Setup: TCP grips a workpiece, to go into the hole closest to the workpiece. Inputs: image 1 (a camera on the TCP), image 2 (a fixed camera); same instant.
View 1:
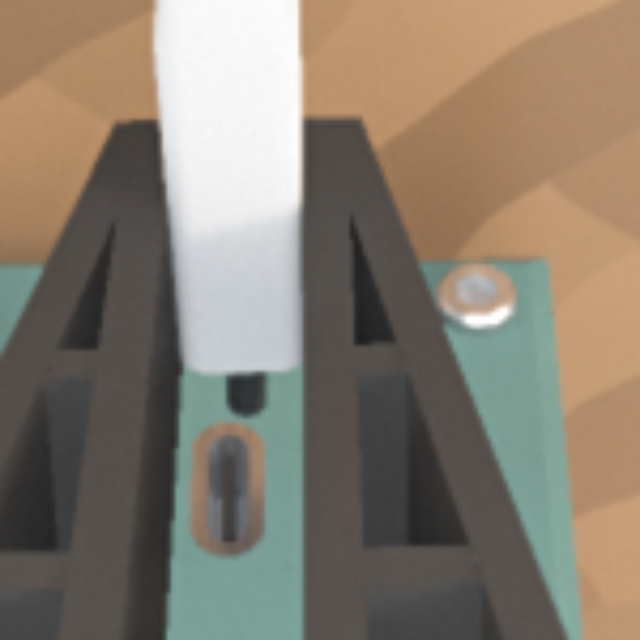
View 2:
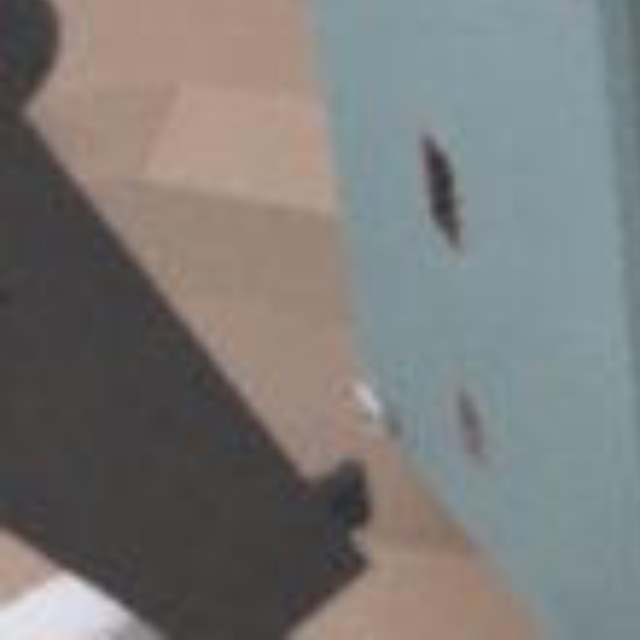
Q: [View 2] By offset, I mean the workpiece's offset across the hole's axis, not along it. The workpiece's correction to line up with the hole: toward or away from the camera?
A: Toward
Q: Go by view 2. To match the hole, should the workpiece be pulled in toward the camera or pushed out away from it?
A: Pulled in
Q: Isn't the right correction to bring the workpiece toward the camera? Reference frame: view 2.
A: Yes
